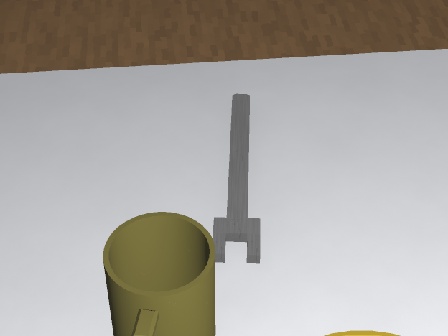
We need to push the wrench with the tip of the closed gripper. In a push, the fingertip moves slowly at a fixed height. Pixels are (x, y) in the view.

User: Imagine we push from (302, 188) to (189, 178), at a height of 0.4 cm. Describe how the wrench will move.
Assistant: It slides, and turns clockwise by about 30° (seen from above).
